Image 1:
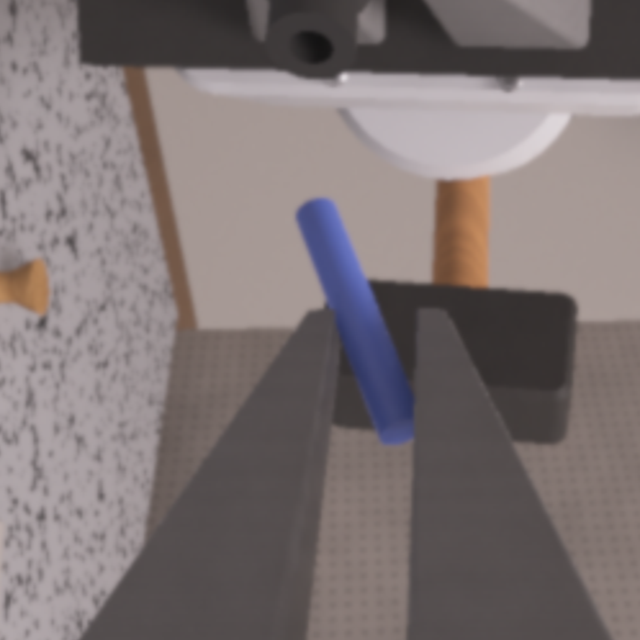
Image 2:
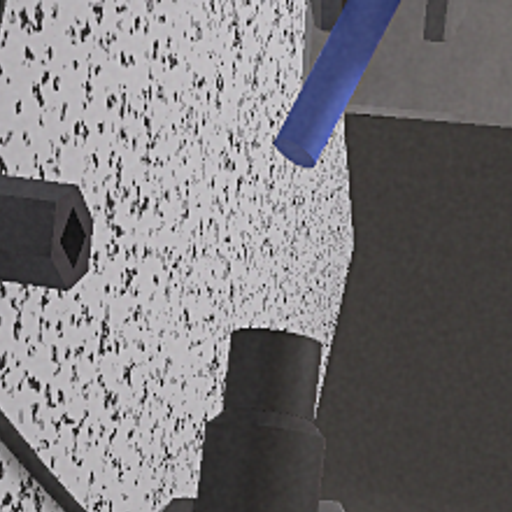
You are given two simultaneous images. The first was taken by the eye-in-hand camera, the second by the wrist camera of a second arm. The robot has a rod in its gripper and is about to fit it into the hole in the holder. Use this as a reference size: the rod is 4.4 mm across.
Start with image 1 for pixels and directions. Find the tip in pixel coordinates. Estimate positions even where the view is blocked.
[315, 212]

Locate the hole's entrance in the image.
[311, 47]

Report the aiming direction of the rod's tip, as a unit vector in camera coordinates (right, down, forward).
[-0.36, -0.81, 0.46]

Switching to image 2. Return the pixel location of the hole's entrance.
[277, 339]

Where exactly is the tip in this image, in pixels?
[294, 153]

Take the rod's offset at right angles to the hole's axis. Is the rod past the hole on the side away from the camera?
No

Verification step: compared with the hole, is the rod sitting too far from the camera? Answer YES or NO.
NO

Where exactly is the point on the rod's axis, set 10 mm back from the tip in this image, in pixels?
[343, 59]

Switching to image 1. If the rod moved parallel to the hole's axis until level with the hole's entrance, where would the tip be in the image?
[323, 93]

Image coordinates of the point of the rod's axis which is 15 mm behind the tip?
[361, 327]

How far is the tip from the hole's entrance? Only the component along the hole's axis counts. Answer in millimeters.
16.0 mm

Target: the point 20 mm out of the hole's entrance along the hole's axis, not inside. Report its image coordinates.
[299, 205]

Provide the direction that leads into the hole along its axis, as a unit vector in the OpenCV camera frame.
[-0.02, -0.90, 0.44]

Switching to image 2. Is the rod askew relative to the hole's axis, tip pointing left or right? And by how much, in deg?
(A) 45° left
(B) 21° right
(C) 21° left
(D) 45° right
C

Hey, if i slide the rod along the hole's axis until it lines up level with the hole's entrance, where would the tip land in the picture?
[273, 324]
